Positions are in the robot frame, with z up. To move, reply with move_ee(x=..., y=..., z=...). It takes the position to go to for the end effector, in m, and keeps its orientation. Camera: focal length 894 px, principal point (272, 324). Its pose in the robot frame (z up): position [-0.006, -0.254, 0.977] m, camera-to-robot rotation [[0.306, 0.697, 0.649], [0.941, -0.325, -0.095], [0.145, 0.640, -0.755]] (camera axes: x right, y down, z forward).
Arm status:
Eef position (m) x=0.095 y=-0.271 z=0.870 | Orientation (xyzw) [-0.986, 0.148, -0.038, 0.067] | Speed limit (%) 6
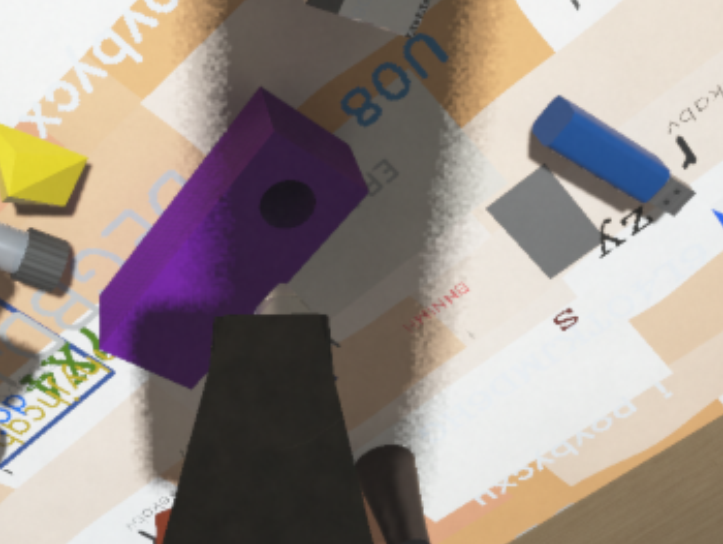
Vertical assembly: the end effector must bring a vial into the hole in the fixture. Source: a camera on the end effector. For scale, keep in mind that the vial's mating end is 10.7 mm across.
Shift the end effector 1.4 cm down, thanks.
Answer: move_ee(x=0.095, y=-0.271, z=0.856)
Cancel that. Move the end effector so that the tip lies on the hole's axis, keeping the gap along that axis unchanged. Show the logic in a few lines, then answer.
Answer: Now at x=0.095 y=-0.271 z=0.870
Move by x=0.008 y=0.005 z=0.000
x: 0.095 + 0.008 = 0.103
y: -0.271 + 0.005 = -0.266
z: 0.870 + 0.000 = 0.870
=> move_ee(x=0.103, y=-0.266, z=0.870)
